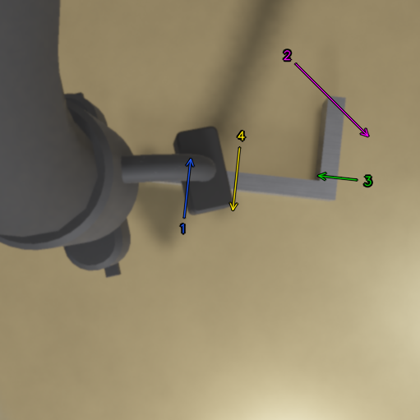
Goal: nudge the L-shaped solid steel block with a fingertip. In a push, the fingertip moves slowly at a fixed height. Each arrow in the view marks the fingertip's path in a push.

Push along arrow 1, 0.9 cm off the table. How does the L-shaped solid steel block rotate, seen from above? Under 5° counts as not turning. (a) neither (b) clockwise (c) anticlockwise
b
